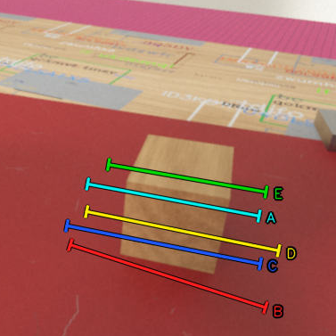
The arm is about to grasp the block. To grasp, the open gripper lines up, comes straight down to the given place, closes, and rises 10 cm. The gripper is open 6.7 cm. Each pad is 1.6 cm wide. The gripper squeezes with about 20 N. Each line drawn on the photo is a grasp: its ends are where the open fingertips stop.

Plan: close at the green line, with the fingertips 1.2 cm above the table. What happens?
It's held firmly, and lifts cleanly.
